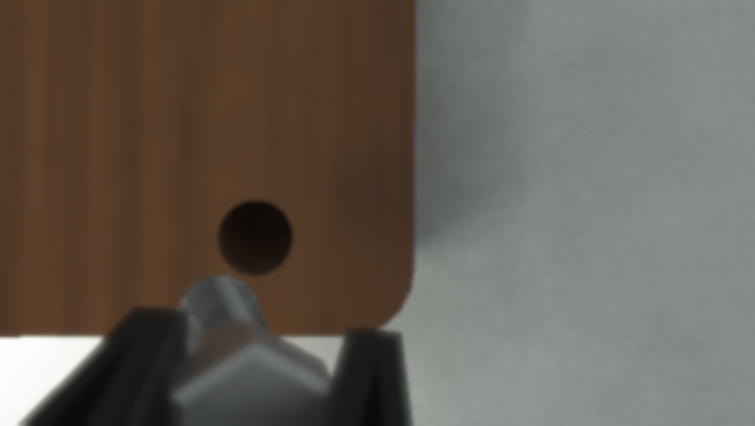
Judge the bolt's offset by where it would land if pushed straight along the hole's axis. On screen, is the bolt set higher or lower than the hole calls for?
lower

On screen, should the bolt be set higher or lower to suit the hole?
higher

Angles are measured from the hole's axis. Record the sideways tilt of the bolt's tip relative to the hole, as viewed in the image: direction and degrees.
Left, 11°

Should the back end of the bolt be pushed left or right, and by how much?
Left, 11°

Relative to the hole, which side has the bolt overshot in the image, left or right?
Left

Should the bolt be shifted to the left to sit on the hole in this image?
No
